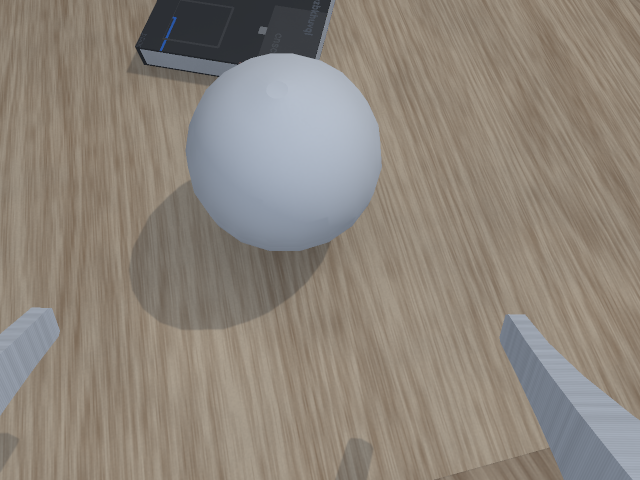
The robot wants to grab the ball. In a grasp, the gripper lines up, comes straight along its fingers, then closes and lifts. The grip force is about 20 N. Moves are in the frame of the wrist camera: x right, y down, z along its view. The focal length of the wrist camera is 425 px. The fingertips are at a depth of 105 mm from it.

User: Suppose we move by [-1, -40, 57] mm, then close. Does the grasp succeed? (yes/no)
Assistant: yes
